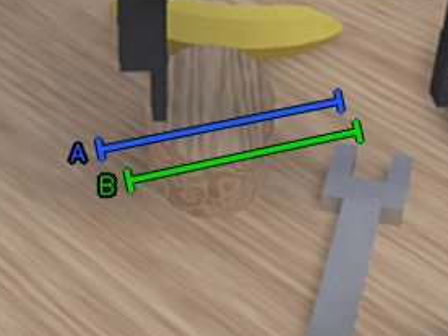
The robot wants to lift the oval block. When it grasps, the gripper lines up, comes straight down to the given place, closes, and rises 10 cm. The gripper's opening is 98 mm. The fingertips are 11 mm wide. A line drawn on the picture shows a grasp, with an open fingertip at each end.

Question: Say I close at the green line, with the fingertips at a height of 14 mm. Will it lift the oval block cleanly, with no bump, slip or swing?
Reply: Yes
